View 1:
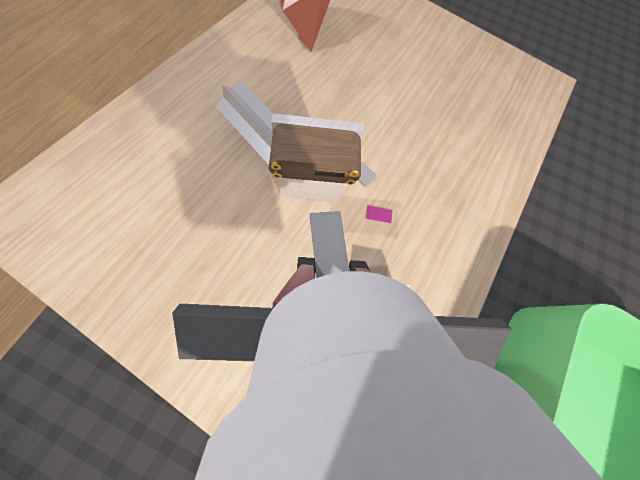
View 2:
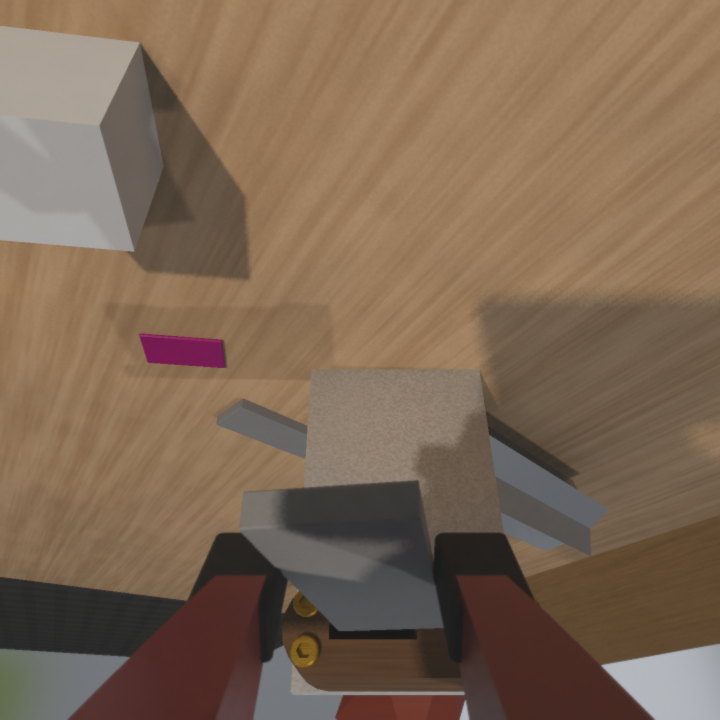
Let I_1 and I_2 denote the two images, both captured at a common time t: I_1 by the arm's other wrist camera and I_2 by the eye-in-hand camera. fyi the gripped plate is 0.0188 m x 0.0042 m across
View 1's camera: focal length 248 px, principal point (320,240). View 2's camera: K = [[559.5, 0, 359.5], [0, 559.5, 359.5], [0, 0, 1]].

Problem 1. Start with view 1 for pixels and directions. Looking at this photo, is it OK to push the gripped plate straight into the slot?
No. Tilt the gripped plate's tail end 9.1 deg to the left, pivoting on its tip. Shift the gripped plate 2.2 mm to the right and 4.3 mm further from the camera. Then slide it straight in.
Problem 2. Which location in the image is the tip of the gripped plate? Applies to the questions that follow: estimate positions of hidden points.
(324,213)
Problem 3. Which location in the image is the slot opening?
(329,174)
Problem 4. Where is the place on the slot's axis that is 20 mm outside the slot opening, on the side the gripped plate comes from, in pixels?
(328,201)
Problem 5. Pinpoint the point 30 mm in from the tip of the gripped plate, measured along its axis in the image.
(331,260)
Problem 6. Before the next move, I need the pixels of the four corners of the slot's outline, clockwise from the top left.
(315,170), (345,173), (343,177), (314,175)
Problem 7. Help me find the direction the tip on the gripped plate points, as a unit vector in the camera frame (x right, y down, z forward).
[-0.12, -0.95, 0.29]
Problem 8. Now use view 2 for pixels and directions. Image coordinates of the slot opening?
(372,626)
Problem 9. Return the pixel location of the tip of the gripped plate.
(390,617)
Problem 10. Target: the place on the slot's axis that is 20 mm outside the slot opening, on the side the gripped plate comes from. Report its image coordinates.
(374,606)
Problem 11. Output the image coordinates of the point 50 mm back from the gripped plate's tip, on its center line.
(337,520)
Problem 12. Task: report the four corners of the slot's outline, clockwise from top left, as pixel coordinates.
(329,613), (415,614), (417,639), (328,639)
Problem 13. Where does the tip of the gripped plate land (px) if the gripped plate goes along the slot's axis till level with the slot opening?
(384,646)
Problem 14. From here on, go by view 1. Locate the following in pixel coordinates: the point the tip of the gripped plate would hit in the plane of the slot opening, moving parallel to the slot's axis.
(326,170)
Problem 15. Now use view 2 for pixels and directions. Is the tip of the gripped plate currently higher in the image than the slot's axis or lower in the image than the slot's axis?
lower
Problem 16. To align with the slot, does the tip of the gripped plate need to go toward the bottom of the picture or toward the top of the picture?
up
